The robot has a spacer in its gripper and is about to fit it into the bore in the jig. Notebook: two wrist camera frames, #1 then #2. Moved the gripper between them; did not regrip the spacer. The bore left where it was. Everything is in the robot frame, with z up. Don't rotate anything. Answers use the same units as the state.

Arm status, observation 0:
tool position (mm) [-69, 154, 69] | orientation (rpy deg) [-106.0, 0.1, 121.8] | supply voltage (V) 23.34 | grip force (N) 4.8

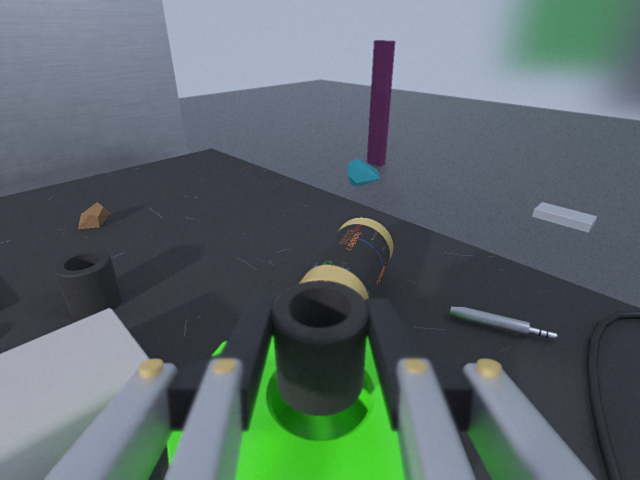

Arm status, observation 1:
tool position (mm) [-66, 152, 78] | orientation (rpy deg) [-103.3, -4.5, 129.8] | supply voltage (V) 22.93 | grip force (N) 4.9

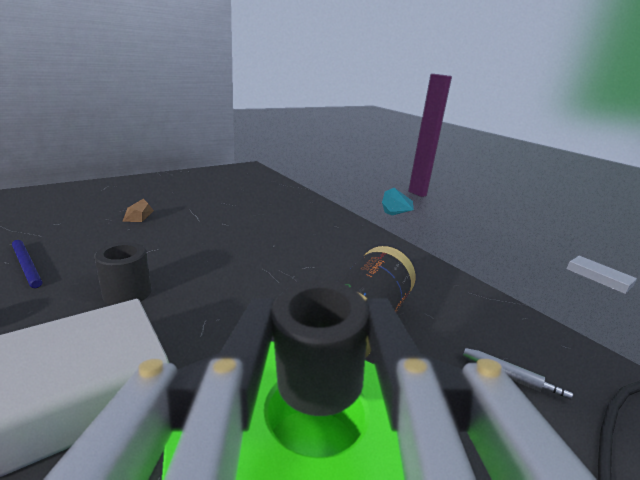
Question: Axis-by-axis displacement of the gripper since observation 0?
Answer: [3, -2, 9]
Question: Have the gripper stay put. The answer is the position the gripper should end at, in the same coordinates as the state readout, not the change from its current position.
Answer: [-66, 152, 78]
